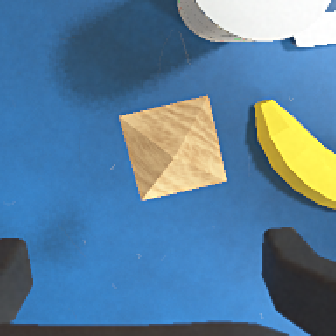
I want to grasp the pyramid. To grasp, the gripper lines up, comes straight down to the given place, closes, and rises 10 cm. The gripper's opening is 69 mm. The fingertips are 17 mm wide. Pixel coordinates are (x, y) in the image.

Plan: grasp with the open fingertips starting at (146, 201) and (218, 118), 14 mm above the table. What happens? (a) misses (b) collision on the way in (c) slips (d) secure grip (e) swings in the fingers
c
